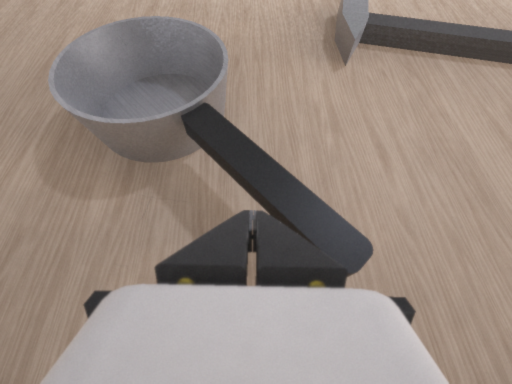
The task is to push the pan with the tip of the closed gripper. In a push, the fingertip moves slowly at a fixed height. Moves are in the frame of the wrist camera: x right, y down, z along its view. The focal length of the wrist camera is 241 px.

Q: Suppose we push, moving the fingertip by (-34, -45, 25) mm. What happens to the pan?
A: It slides along with almost no turn.
